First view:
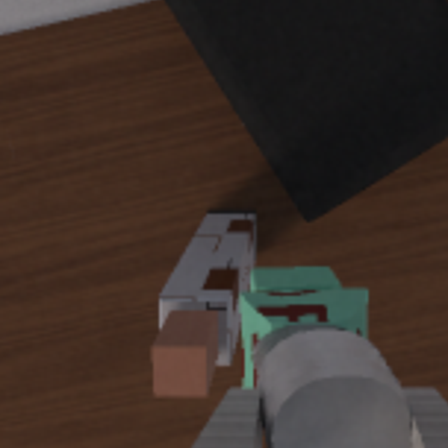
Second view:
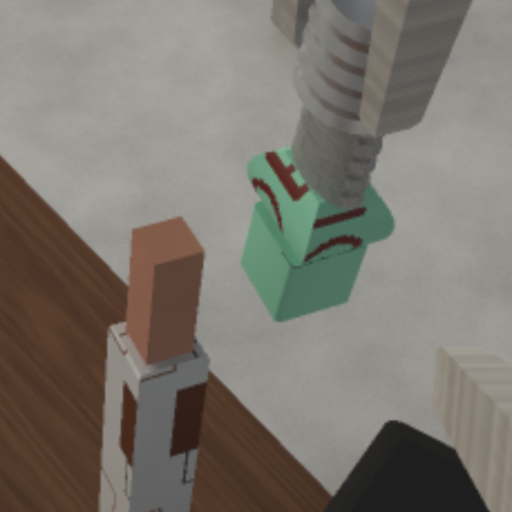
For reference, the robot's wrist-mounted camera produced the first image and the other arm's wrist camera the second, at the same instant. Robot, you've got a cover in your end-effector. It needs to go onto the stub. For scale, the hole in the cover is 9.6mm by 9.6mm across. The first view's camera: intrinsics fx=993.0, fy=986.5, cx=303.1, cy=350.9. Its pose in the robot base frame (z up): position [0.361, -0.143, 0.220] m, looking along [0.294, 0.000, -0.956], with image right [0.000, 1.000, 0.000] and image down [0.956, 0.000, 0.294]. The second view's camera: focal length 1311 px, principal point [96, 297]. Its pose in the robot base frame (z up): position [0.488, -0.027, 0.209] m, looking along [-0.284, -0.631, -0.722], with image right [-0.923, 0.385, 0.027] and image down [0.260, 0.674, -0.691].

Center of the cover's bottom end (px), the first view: [291, 306]
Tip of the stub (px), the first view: [179, 372]
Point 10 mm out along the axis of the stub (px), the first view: [172, 391]
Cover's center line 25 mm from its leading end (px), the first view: [308, 351]
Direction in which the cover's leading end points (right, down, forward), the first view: [-0.11, -0.29, 0.95]
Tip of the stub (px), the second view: [168, 240]
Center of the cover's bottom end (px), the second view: [293, 282]
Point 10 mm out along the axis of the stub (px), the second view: [172, 194]
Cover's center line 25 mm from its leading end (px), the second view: [327, 170]
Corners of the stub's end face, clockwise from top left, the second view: [132, 229], [181, 216], [205, 251], [154, 265]
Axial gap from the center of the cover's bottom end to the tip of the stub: 3.6 mm
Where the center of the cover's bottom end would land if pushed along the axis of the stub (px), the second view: [290, 298]
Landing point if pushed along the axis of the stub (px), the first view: [291, 300]
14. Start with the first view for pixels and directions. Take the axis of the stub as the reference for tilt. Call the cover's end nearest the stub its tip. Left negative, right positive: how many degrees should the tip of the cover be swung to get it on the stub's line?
6.1°
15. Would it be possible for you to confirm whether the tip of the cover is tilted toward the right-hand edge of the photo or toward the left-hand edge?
It is tilted toward the left-hand edge.
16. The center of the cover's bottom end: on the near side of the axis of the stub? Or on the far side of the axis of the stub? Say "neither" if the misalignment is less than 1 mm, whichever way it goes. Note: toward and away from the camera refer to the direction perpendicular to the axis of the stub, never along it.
Near side
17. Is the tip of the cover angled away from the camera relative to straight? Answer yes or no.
yes
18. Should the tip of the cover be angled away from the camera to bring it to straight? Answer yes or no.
no
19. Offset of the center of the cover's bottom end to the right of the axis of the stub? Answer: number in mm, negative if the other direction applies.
15.3
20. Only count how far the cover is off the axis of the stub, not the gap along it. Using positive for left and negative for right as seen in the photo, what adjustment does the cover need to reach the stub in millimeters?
+15.3 mm
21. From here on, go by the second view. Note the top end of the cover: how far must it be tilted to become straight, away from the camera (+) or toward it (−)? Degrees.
5.3°
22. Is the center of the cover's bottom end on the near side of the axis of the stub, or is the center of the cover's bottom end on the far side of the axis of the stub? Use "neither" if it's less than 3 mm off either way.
Near side
